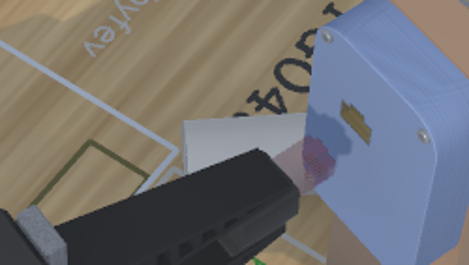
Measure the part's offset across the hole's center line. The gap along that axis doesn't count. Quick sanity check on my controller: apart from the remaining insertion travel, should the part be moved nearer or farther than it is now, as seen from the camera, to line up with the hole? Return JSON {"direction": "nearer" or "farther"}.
{"direction": "nearer"}
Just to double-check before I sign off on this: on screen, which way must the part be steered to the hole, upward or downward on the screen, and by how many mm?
Upward, 2 mm
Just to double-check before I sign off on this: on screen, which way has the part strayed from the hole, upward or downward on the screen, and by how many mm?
Downward, 2 mm
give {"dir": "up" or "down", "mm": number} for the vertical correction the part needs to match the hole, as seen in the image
{"dir": "up", "mm": 2}
